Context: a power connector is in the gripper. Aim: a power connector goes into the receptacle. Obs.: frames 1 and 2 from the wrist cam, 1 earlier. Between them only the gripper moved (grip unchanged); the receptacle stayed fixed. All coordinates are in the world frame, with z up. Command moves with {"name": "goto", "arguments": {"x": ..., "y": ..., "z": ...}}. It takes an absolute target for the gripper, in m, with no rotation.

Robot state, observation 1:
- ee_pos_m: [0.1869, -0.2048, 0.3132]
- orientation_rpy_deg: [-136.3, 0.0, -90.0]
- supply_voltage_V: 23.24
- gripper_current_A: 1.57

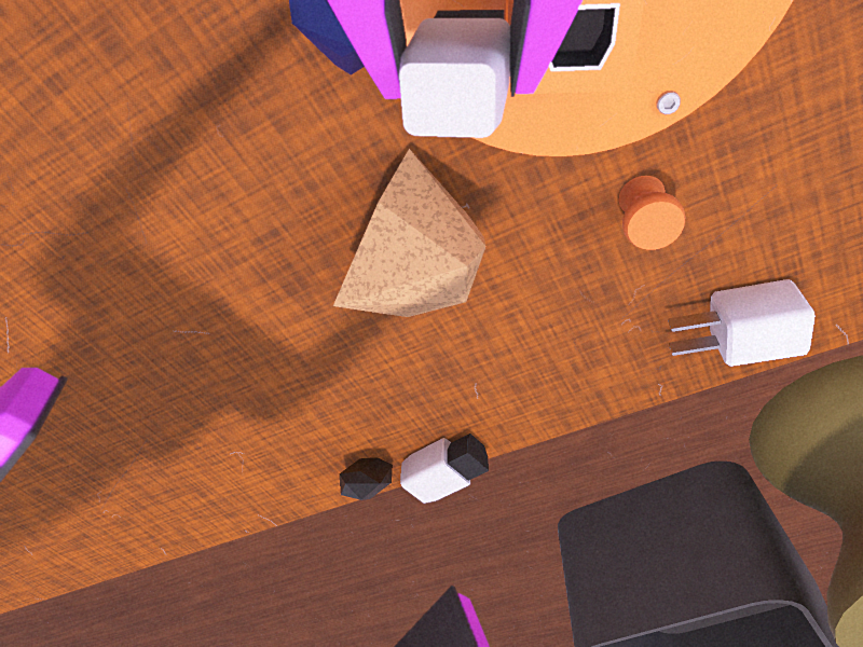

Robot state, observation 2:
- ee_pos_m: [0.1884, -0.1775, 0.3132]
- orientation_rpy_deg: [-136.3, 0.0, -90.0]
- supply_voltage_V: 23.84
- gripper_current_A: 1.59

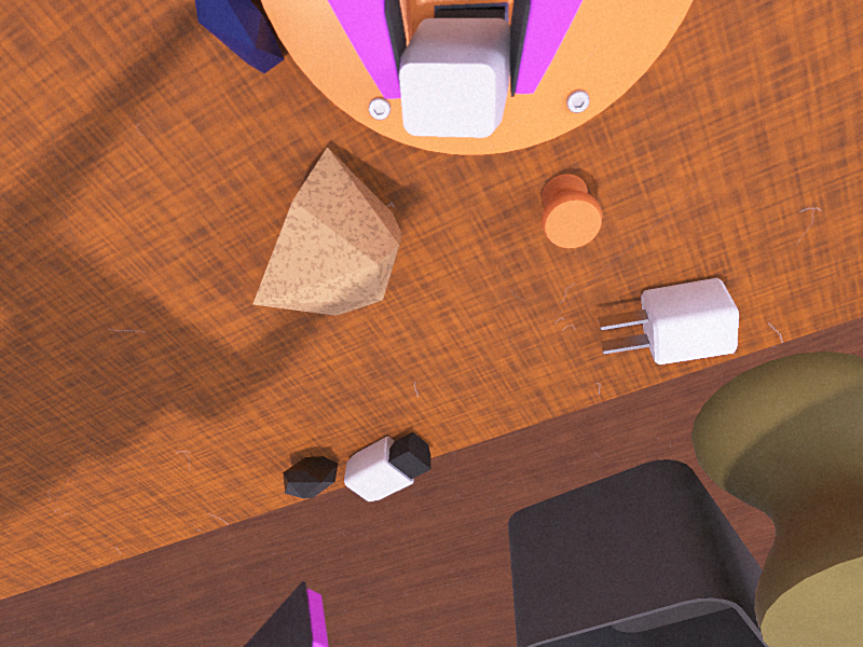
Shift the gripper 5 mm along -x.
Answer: {"name": "goto", "arguments": {"x": 0.1834, "y": -0.1775, "z": 0.3132}}
